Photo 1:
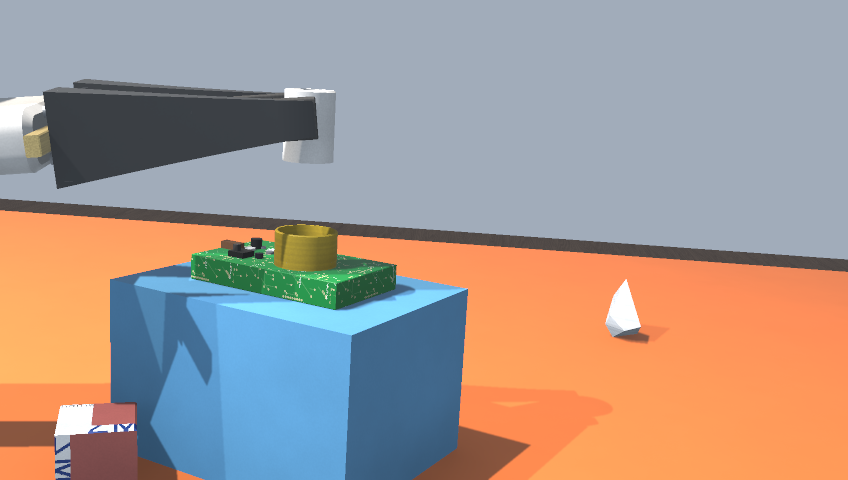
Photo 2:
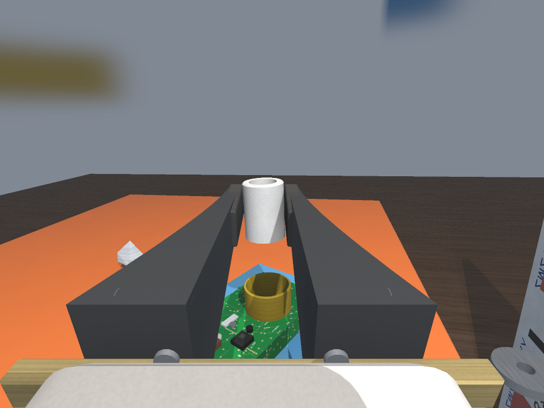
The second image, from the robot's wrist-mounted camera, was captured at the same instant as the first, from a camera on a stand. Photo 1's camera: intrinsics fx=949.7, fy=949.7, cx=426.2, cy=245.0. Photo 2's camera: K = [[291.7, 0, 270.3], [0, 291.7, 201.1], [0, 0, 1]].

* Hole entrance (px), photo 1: (306, 230)
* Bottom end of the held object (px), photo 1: (308, 160)
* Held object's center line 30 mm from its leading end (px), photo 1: (310, 93)
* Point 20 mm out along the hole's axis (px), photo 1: (308, 186)
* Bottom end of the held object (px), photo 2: (265, 235)
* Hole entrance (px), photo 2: (267, 283)
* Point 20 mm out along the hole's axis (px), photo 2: (266, 253)
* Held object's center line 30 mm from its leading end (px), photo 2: (262, 184)
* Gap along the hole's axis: 32 mm
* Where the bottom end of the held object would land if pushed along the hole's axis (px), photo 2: (267, 284)
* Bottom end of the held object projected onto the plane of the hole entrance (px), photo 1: (305, 230)

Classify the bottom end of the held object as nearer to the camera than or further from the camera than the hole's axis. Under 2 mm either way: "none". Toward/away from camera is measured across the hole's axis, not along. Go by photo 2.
none

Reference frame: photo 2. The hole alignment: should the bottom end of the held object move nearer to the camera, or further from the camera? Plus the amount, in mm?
0 mm

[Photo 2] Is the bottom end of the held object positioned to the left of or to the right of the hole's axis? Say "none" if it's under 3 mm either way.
none

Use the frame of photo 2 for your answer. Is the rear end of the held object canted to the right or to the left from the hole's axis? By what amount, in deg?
0°

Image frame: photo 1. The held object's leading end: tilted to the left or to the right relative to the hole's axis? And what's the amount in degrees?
0°
